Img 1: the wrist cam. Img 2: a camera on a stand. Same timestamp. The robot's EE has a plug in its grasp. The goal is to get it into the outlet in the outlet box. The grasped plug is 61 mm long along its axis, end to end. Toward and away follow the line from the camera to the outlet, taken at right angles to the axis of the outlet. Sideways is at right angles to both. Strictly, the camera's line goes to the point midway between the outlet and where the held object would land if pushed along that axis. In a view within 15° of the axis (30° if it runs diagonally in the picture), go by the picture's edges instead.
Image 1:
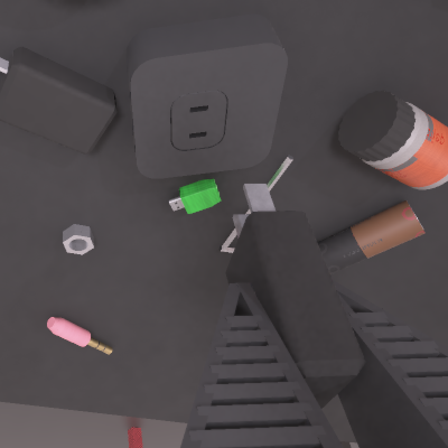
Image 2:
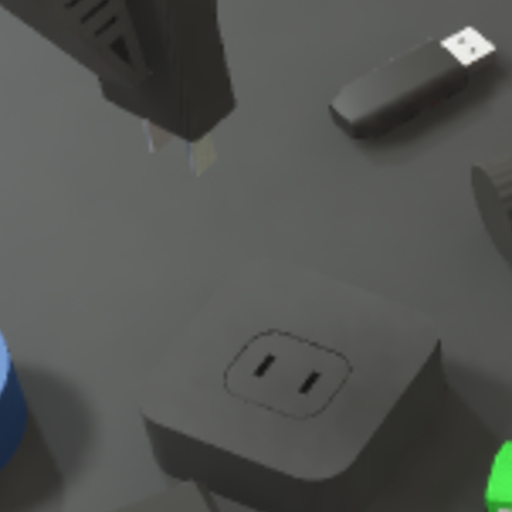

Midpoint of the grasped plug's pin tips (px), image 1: (248, 200)
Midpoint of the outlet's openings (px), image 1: (198, 122)
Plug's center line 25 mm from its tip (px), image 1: (269, 267)
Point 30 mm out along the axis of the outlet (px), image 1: (211, 172)
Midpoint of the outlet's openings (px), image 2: (286, 374)
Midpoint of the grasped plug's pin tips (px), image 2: (183, 156)
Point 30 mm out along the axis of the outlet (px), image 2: (268, 292)
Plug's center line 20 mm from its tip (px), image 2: (167, 92)
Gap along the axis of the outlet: 63.5 mm
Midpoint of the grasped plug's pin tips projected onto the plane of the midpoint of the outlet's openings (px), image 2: (228, 339)
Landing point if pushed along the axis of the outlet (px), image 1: (209, 79)

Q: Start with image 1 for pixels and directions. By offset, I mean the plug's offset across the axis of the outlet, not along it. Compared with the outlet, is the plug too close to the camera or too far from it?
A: Too close

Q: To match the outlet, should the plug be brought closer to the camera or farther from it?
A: Farther

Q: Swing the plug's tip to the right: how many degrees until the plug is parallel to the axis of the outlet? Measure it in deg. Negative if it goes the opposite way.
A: 0

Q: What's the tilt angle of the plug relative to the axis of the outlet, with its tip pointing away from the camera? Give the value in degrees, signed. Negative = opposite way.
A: 0

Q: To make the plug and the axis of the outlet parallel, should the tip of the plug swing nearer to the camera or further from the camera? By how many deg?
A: 0°
